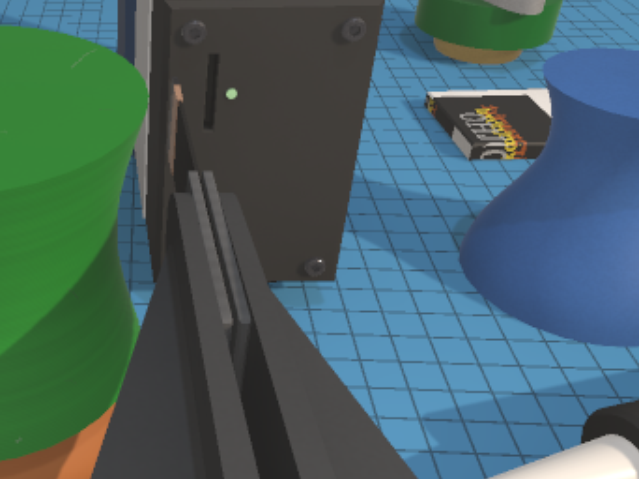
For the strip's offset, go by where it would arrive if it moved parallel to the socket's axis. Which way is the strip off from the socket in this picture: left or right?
left
